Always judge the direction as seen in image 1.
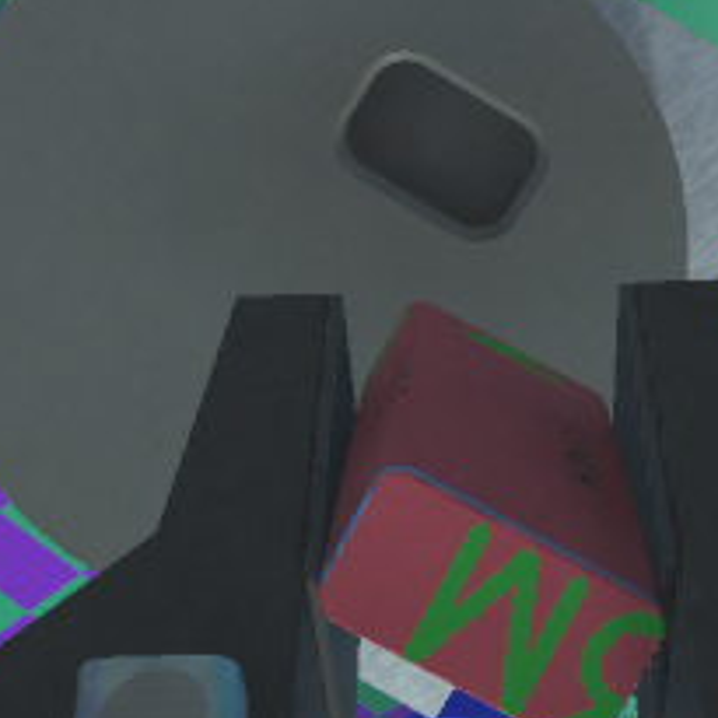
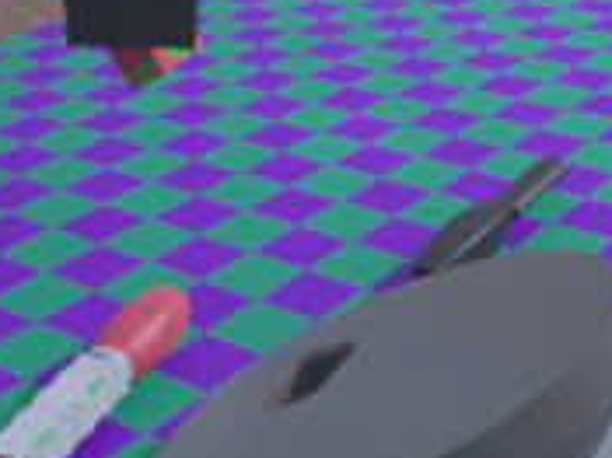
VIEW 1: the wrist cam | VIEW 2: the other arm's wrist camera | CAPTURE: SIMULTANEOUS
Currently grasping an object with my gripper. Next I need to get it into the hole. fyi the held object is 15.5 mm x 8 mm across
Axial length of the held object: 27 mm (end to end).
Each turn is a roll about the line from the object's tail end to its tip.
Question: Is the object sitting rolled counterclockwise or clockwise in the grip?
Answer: Clockwise
